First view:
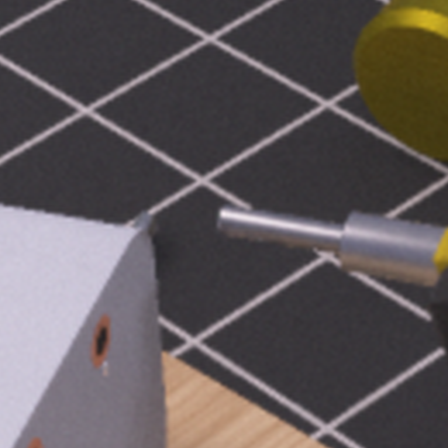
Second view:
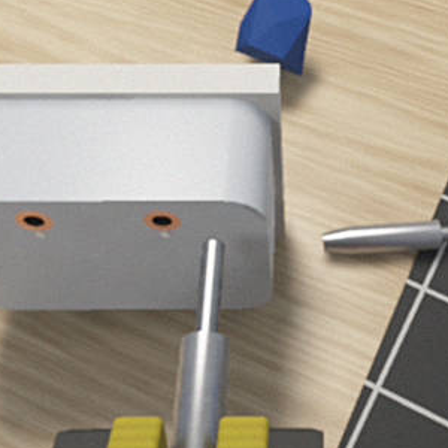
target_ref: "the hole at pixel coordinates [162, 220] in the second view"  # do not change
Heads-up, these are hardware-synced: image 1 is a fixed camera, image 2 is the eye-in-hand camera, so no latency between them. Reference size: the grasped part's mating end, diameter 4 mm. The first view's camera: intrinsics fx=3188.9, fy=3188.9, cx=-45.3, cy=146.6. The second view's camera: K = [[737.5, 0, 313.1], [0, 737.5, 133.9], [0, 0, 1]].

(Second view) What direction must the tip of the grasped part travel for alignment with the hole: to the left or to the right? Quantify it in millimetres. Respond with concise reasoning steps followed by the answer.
Tip at (214, 242), hole at (162, 220)
Gap along the axis ≈ 13.4 mm
Pushed straight in, it lands at (219, 180)
Its miss has a component of 52.3 px to the right
Scale that way ≈ 5.2 px/mm
Offset = 52.3 / 5.2 = 10.1 mm
=> left, 10.1 mm

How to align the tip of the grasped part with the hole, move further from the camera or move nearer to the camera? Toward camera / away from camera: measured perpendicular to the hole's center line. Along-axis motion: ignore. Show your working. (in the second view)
The second view: tip at (214, 242), hole at (162, 220)
The first view: tip at (219, 218), hole at (101, 341)
Let g be the gap along the axis, d the offset away from the second view's camera, and s the offset to the right in the second view
s ≈ 10.1 mm
In the second view it looks 2.8 mm out along the axis: 0.86 g + 0.52 d - 0.02 s = 2.8
In the first view it looks -19.2 mm across the axis (down is positive): 0.85 d - 0.53 s = -19.2
Solving: g = 13.3 mm, d = -16.3 mm
=> further
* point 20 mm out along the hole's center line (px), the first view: (241, 367)
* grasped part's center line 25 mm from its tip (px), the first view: (399, 250)
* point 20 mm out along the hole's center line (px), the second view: (149, 313)
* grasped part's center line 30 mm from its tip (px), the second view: (199, 417)
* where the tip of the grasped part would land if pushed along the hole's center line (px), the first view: (126, 202)

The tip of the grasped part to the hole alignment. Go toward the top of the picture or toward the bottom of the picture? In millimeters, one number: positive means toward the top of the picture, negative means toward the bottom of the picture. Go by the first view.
-19.2

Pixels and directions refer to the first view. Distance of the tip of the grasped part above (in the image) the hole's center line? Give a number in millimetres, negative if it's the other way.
19.2
